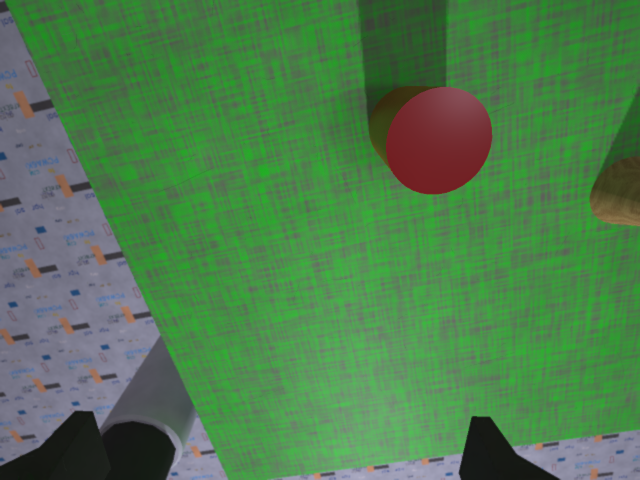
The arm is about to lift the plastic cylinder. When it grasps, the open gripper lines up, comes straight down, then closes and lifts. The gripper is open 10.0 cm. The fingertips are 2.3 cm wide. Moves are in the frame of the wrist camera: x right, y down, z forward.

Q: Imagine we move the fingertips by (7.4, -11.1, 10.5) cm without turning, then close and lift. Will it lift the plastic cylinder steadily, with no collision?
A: Yes.

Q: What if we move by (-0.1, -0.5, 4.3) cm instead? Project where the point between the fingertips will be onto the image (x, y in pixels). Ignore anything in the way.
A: (292, 370)

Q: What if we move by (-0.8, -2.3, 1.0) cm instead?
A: (260, 348)

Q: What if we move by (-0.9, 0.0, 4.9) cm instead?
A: (272, 377)
